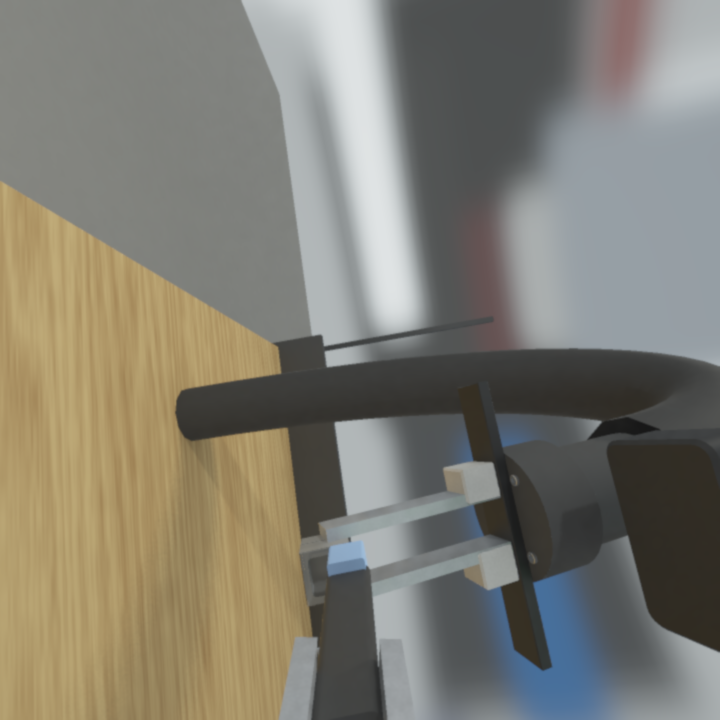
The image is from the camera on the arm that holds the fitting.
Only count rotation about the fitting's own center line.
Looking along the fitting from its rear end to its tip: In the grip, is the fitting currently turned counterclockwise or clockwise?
counterclockwise

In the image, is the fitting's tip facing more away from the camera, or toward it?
away

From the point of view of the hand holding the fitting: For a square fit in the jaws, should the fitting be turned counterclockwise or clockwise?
clockwise
